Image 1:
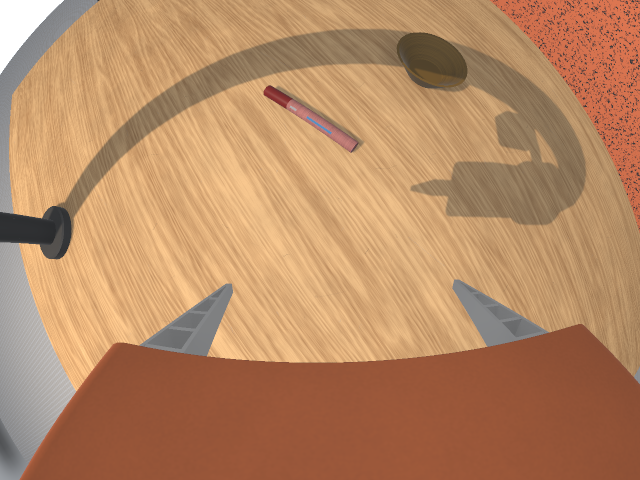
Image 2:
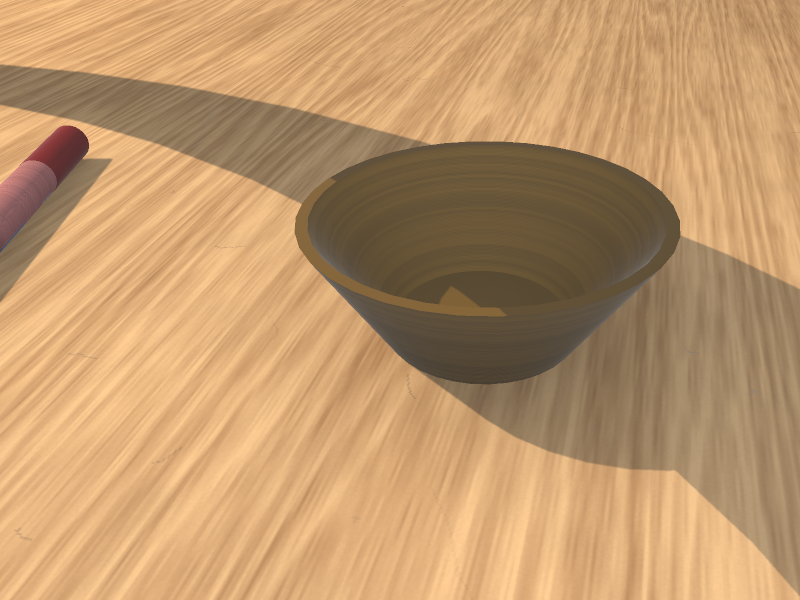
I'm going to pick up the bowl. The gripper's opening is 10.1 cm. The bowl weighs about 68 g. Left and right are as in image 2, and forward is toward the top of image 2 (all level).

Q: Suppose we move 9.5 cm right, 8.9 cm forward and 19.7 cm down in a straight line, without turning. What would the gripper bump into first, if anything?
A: The table
